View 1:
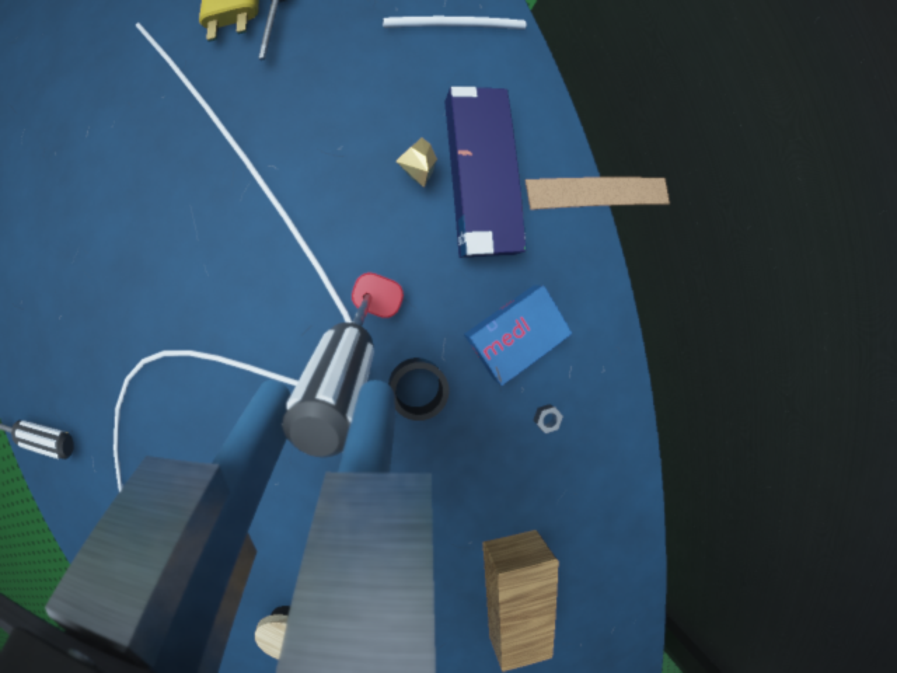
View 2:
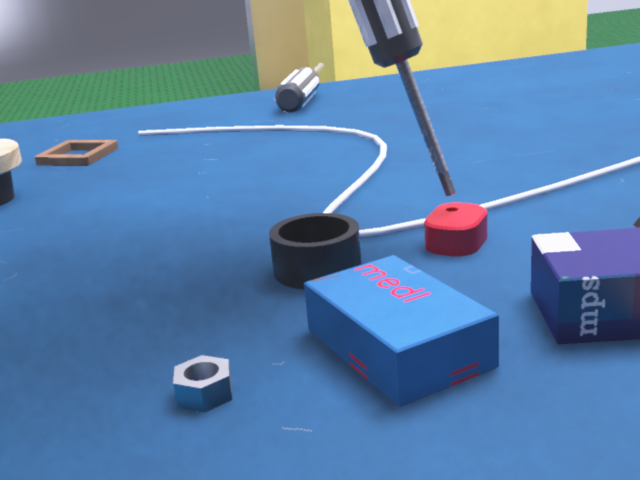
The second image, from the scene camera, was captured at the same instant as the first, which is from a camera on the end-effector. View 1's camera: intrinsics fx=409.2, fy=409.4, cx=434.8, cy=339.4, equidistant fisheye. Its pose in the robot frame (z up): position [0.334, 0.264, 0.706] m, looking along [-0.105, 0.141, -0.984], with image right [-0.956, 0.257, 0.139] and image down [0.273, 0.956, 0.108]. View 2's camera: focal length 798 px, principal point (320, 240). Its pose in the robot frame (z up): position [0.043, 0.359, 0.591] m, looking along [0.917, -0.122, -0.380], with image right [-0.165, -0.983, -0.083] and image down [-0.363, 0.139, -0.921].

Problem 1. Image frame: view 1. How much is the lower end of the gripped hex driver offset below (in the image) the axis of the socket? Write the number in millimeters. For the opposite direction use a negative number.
0
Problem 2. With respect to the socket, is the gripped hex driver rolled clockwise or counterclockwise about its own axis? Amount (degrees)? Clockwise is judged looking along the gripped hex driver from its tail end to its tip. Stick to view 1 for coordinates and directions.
Unclear from this view: somewhere between 10 degrees clockwise and 28 degrees counterclockwise. I'd look again from closer, or from another side.
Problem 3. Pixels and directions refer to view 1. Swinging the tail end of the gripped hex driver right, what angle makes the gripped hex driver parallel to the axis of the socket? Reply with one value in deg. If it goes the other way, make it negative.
6
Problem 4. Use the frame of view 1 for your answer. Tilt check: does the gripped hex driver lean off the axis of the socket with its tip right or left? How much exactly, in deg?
Right, 6 degrees
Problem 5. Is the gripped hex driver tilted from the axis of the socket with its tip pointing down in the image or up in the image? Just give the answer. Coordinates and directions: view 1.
Up
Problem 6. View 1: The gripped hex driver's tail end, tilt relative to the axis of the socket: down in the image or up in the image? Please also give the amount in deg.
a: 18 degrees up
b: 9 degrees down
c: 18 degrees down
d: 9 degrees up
c
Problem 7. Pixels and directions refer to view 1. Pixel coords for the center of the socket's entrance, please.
(367, 297)
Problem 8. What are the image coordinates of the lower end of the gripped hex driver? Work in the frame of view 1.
(368, 298)
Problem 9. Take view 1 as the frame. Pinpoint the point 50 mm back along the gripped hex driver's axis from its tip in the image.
(353, 334)
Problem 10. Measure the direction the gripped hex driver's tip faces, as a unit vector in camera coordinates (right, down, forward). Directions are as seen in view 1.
[-0.02, -0.41, 0.91]
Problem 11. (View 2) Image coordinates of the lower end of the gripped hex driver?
(451, 194)
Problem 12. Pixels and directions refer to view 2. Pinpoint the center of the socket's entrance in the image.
(451, 209)
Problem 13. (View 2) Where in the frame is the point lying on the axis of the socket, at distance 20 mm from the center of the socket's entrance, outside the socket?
(450, 162)
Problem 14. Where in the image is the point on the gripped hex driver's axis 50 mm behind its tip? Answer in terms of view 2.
(407, 78)
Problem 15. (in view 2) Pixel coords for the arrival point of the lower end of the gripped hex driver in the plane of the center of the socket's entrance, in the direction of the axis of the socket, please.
(451, 209)
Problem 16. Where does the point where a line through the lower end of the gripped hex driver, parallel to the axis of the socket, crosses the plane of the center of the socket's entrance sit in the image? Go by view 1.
(368, 298)
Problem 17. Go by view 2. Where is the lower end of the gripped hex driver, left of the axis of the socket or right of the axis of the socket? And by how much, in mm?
0 mm
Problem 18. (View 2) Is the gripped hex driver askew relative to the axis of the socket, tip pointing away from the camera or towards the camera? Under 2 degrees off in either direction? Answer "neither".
Towards
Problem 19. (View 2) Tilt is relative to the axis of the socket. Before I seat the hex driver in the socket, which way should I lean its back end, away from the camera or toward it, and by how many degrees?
Toward the camera, by 6 degrees.
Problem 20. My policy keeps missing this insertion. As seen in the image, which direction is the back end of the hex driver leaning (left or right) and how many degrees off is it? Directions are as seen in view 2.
Left, 19 degrees
